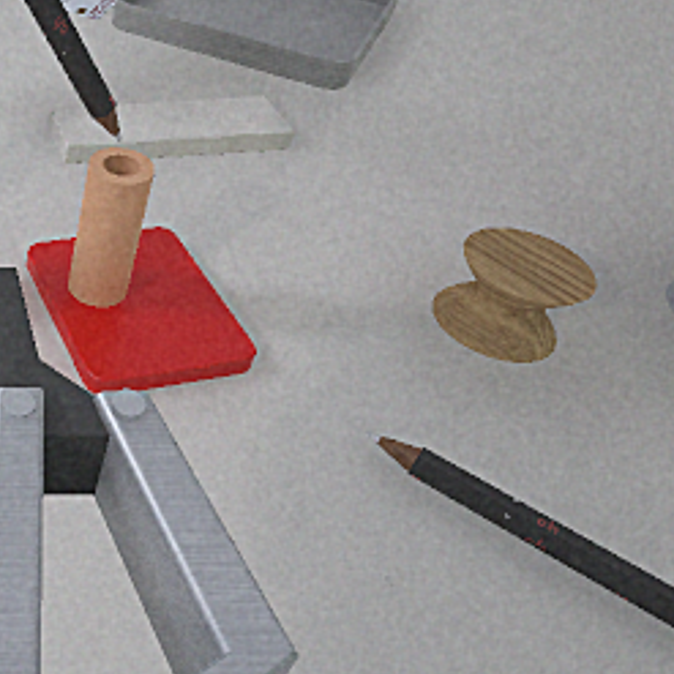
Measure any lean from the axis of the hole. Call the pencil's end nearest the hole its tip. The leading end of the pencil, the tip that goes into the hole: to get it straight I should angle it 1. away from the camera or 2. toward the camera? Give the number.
2
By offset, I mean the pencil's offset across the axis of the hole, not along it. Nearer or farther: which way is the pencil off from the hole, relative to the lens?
Farther
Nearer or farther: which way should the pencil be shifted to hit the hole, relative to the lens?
Nearer
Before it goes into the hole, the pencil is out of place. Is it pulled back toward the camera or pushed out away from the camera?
Pushed out
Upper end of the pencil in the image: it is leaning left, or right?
left
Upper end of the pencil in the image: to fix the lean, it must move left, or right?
right
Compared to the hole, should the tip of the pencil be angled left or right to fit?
Left.
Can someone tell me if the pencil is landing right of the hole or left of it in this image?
It's landing left of it.
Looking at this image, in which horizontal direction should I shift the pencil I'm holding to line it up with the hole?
To the right.
